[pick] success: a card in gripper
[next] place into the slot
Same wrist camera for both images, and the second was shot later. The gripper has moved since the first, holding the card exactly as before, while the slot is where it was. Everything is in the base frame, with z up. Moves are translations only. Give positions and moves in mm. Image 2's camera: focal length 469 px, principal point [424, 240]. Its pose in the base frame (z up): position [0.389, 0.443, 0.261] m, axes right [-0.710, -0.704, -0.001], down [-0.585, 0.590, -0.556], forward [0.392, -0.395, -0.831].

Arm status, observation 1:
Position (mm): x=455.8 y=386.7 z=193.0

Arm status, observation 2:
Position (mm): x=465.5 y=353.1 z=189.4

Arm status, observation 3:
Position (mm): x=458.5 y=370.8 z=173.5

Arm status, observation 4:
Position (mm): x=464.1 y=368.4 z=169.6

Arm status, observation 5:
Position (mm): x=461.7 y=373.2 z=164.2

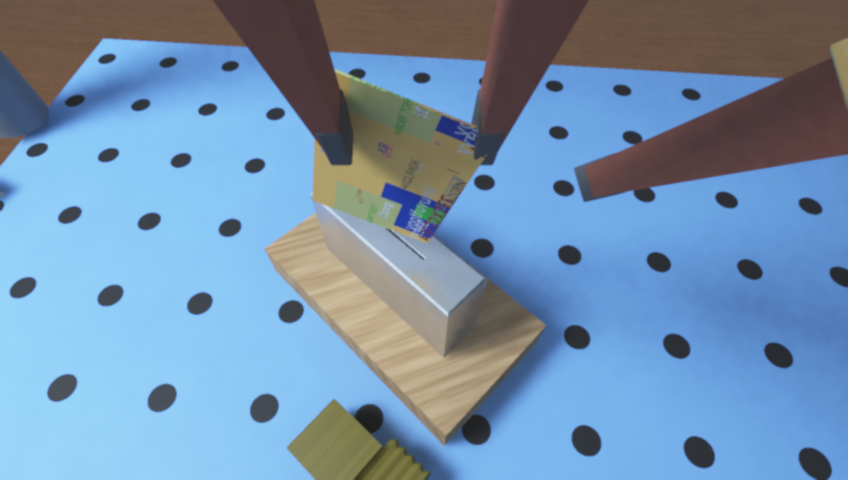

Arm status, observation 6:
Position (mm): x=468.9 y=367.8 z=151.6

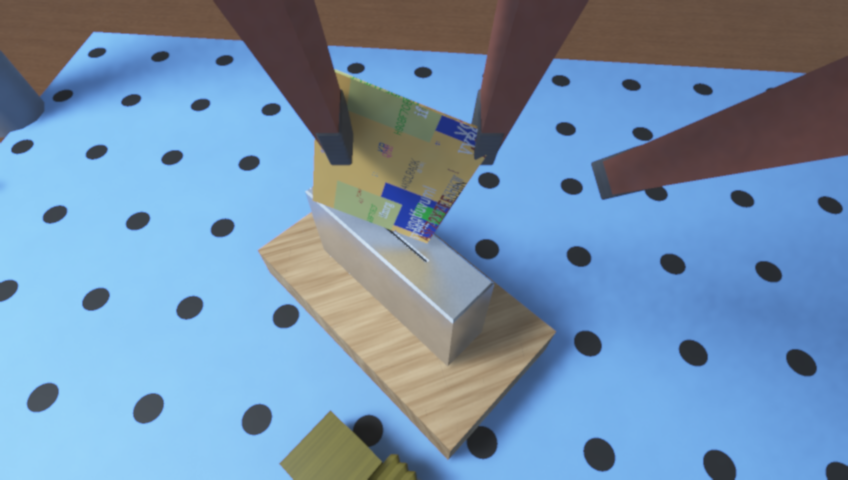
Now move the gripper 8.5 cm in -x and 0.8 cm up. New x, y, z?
x=383.9 y=367.8 z=159.6
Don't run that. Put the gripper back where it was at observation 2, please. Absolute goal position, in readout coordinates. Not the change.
x=465.5 y=353.1 z=189.4
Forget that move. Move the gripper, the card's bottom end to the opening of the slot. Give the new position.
x=468.5 y=360.3 z=141.0
